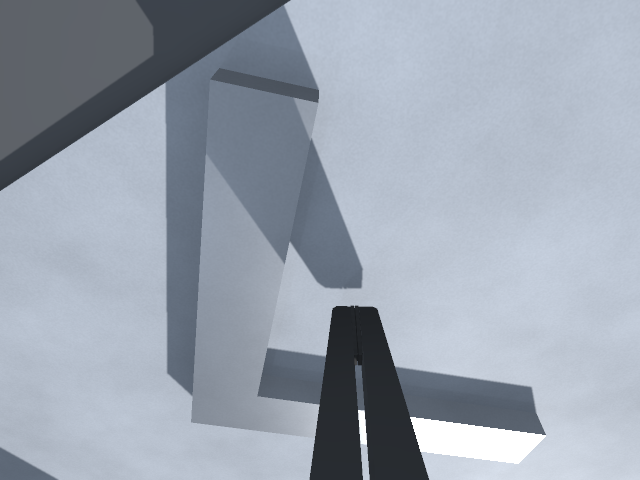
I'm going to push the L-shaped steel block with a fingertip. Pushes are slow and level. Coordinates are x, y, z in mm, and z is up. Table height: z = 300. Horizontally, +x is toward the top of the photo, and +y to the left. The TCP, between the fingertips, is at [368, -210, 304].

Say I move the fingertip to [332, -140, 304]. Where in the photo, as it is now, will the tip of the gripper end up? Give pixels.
[173, 374]

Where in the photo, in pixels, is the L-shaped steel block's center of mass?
[322, 363]

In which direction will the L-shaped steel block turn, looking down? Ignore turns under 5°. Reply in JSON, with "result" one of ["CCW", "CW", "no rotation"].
{"result": "CCW"}
